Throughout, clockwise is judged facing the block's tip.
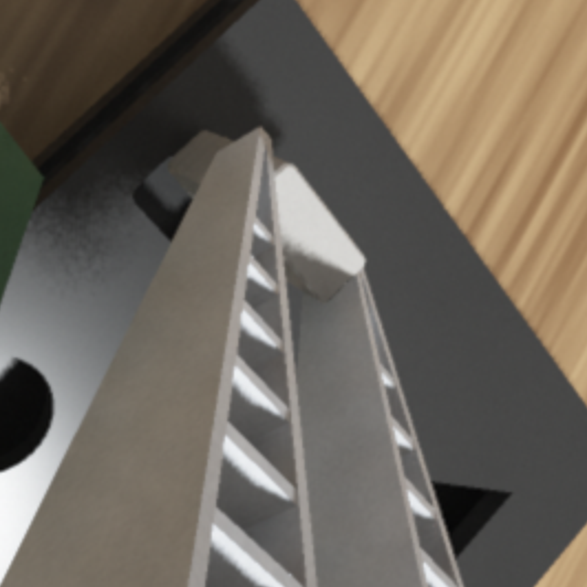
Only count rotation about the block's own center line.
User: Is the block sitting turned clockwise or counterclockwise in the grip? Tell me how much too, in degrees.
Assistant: counterclockwise, 1.2°
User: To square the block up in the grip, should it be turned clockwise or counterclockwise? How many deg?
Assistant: clockwise, 1.2°
